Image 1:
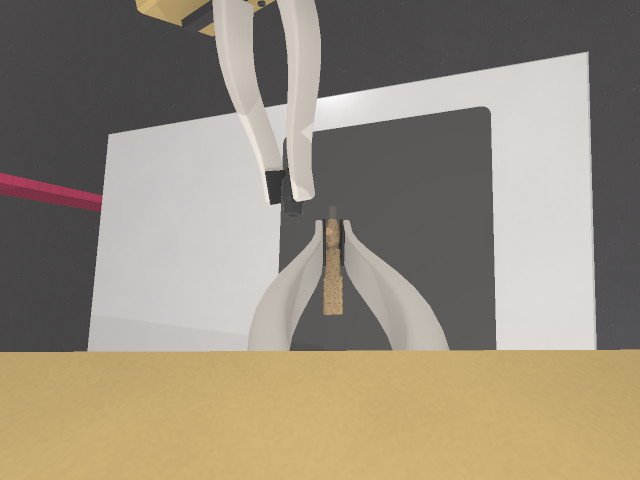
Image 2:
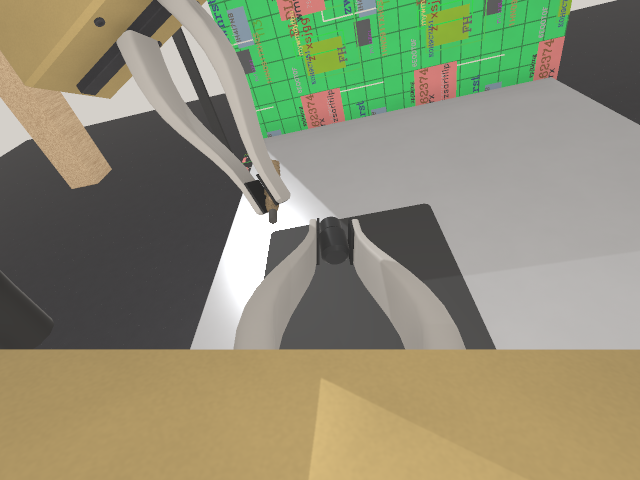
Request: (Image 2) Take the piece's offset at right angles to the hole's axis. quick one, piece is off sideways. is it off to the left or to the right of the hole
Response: to the left
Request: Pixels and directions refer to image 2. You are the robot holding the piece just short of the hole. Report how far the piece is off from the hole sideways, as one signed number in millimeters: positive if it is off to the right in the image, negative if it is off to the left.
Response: -30.5 mm
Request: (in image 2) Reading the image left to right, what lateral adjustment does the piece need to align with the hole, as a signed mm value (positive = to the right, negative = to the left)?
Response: +30.5 mm
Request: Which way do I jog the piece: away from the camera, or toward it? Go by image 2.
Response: away
